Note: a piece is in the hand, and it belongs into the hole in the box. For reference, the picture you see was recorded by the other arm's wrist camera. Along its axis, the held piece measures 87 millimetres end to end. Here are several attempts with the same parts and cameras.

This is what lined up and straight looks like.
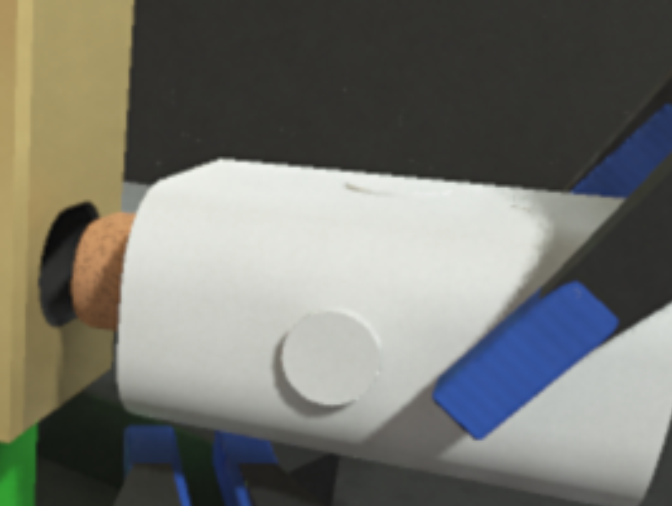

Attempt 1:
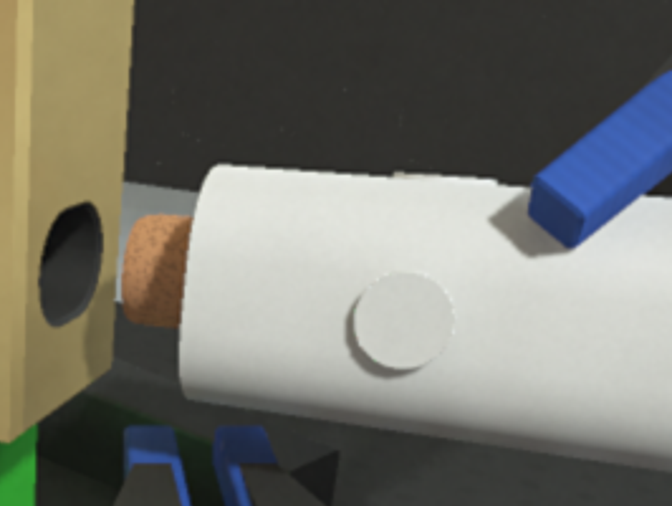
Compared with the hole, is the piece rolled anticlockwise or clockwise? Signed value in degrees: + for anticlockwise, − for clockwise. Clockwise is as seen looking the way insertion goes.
-7
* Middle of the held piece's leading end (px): [143, 268]
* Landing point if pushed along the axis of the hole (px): [82, 259]

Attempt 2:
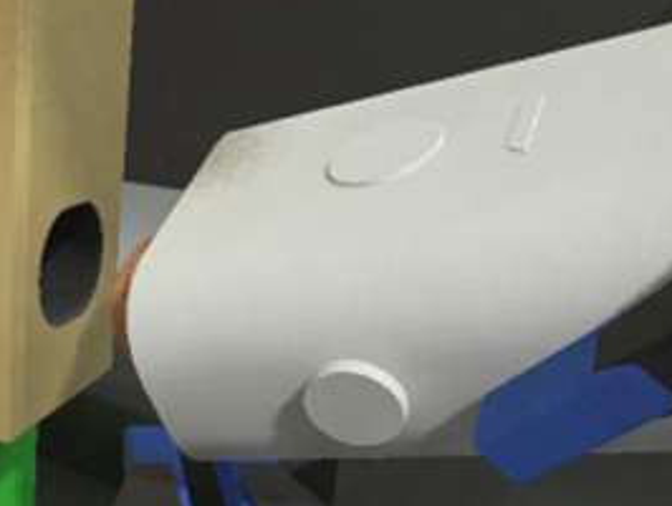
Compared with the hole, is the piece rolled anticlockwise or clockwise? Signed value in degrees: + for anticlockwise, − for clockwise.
25
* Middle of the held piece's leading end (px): [147, 302]
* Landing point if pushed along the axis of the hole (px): [71, 290]

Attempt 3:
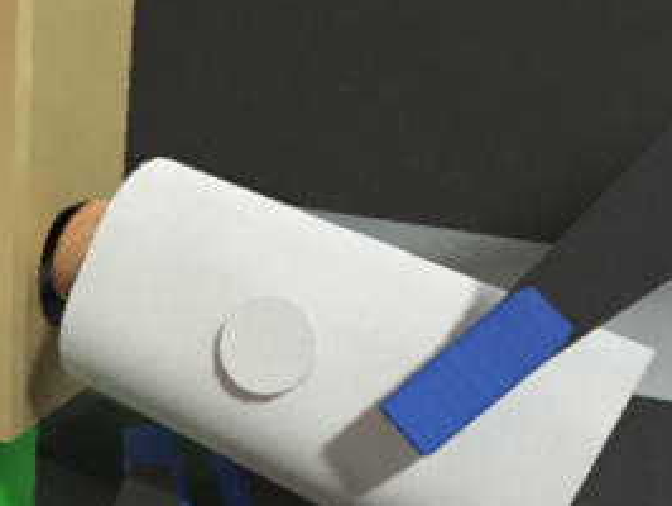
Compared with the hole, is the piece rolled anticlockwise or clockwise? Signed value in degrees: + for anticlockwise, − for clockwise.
-18
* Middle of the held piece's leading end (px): [92, 253]
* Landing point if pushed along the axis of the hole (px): [76, 251]

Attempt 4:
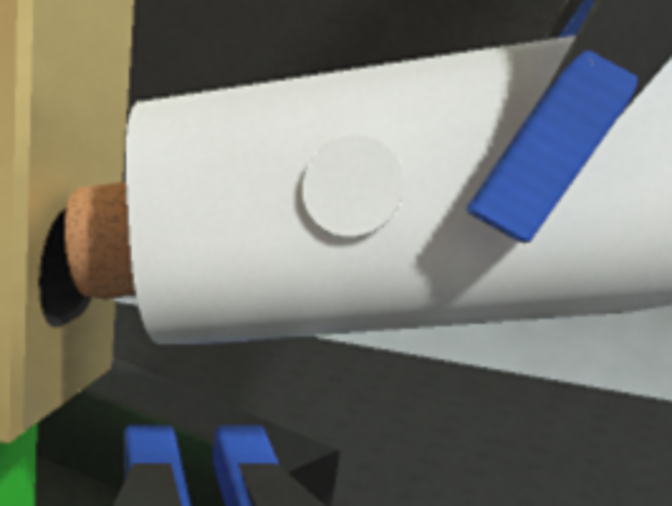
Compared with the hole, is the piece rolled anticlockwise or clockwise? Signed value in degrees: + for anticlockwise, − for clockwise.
-15
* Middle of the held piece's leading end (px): [87, 245]
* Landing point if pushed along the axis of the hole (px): [73, 243]

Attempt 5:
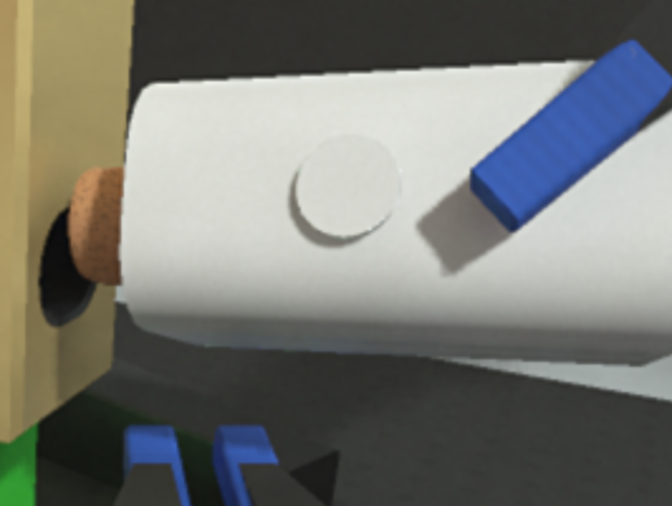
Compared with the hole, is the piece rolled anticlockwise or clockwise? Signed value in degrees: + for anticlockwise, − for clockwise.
-19
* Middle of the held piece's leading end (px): [96, 228]
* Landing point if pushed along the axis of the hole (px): [74, 225]

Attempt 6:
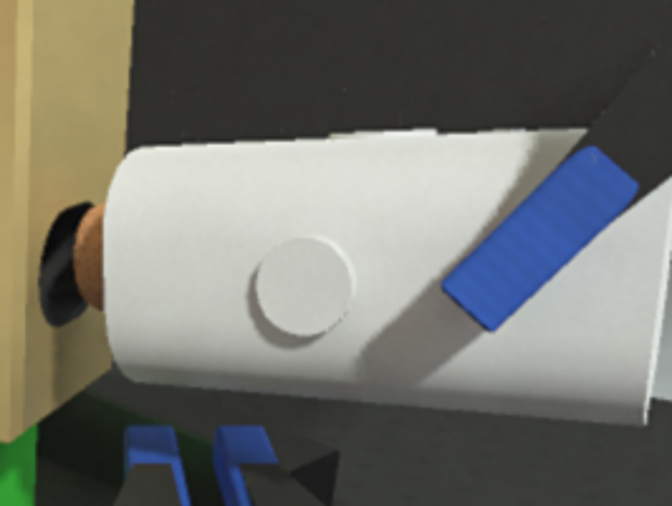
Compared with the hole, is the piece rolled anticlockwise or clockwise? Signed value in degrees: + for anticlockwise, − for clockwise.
-4
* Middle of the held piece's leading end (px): [108, 255]
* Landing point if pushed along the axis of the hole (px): [84, 252]

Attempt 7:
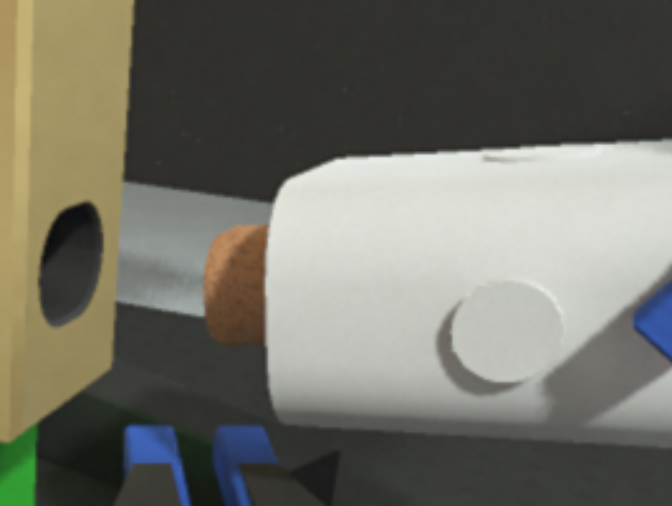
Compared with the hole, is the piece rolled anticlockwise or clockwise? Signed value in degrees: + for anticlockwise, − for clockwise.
0
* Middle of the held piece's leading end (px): [226, 284]
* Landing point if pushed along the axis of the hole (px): [78, 263]
